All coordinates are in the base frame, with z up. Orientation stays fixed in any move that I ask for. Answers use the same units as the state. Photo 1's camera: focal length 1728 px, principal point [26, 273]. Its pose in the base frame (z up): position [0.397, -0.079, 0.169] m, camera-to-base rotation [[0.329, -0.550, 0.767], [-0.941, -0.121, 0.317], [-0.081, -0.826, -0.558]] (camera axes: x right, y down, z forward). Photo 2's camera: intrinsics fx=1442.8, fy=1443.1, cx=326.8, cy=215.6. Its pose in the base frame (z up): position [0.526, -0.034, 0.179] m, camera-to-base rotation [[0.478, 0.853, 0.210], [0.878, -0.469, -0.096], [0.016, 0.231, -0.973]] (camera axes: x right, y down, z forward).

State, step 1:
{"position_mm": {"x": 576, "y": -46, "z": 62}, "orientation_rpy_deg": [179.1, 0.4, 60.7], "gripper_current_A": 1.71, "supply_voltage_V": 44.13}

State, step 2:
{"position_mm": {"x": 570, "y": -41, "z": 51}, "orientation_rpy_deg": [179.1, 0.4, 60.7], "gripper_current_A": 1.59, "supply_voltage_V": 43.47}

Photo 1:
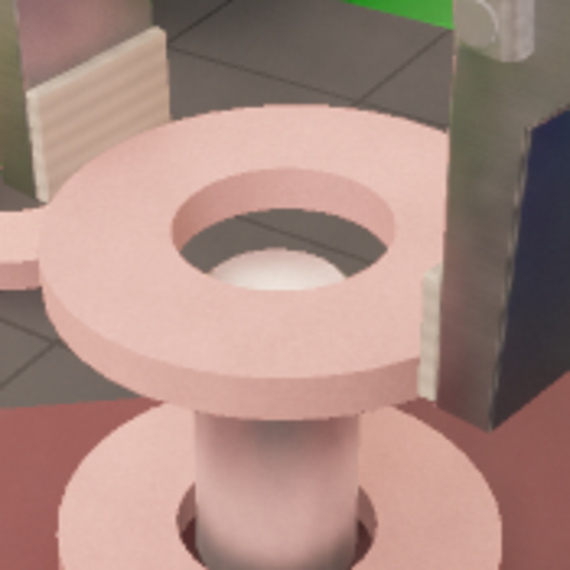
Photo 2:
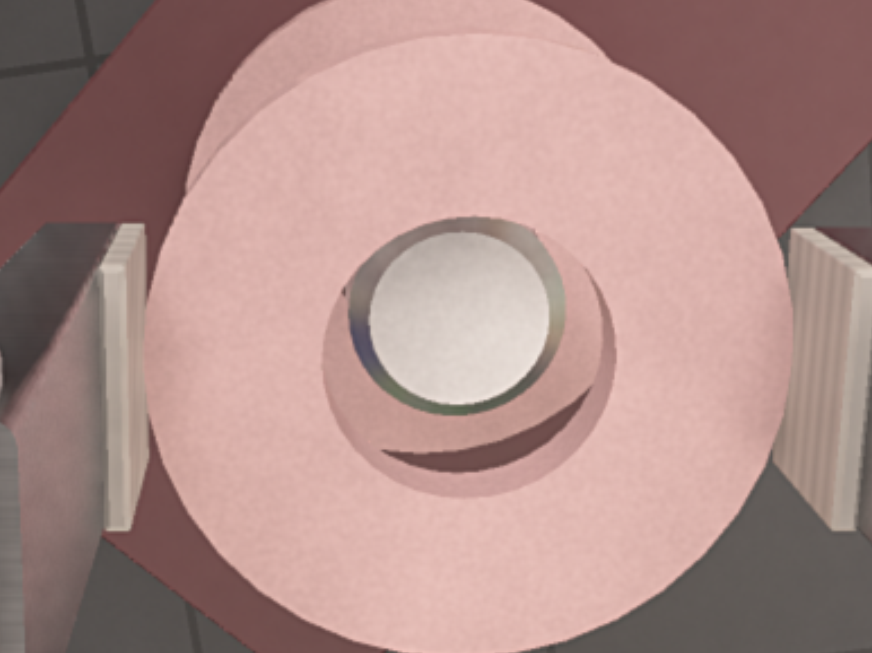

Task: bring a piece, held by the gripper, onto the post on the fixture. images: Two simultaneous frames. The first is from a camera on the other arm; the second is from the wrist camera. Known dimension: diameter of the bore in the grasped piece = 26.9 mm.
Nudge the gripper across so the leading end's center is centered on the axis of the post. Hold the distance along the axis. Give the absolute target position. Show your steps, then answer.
Now at {"x": 570, "y": -41, "z": 51}
Move by {"x": -1, "y": 1, "z": 0}
x: 570 - 1 = 569
y: -41 + 1 = -40
z: 51 + 0 = 51
Answer: {"x": 569, "y": -40, "z": 51}
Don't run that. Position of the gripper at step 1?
{"x": 576, "y": -46, "z": 62}
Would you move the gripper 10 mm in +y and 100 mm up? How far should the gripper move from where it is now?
{"x": 0, "y": 10, "z": 100}
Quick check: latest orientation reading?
[179.1, 0.4, 60.7]
